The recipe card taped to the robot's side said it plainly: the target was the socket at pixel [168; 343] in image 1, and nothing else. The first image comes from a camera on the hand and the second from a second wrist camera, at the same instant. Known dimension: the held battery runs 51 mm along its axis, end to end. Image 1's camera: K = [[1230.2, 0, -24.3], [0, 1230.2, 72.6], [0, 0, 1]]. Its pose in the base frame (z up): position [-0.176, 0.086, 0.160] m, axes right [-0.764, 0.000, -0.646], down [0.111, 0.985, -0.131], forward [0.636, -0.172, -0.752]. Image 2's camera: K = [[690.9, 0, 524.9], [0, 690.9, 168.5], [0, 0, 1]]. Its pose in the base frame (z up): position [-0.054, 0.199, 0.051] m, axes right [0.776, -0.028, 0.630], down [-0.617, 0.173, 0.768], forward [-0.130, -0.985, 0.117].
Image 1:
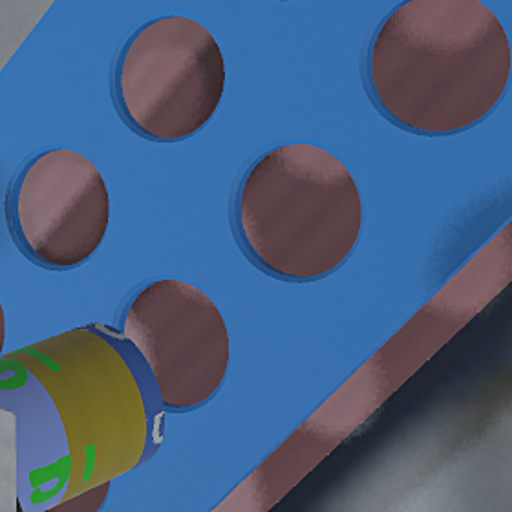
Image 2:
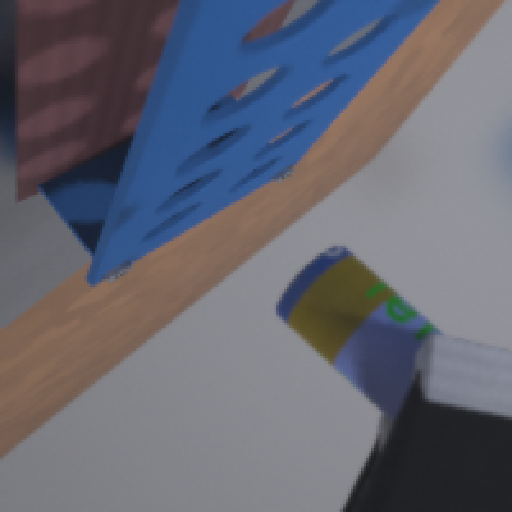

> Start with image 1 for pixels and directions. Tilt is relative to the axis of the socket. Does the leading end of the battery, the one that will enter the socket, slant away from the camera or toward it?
toward
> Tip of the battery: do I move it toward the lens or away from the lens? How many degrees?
Away from the lens, 19.0°
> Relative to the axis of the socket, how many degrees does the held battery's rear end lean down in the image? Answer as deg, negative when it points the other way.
7.2
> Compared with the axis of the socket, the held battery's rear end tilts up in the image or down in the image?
down
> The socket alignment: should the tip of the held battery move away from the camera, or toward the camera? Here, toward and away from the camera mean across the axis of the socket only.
away
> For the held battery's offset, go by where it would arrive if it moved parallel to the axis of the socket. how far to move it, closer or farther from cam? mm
farther, 8.5 mm
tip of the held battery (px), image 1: (114, 392)
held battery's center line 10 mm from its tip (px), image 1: (37, 425)
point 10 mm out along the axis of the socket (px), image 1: (127, 352)
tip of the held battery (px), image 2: (310, 279)
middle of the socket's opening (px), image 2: (249, 96)
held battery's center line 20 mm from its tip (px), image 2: (404, 364)
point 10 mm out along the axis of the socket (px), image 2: (288, 148)
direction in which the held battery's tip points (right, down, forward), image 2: [-0.77, -0.62, 0.17]
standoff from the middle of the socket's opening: 28.5 mm
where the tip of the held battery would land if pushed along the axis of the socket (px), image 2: (198, 131)
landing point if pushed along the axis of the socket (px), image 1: (239, 361)
